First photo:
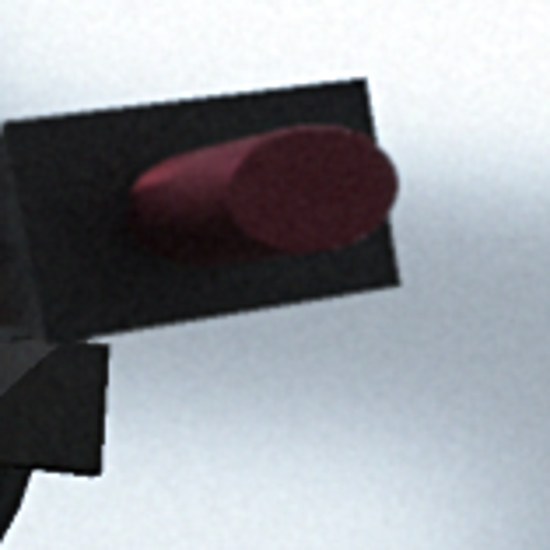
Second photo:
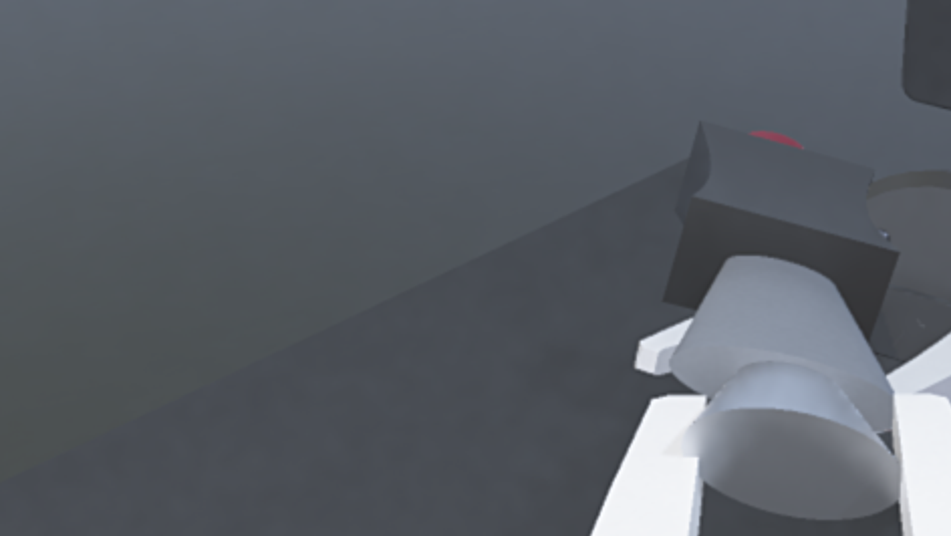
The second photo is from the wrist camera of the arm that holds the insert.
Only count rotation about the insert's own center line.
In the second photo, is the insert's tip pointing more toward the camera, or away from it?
away
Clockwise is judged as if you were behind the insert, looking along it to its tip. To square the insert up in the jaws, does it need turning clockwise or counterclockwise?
counterclockwise
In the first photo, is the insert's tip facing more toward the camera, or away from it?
toward
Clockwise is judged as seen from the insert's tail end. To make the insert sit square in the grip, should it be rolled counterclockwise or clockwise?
counterclockwise
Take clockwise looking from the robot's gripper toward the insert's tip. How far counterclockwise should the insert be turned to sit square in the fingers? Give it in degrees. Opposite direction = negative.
17
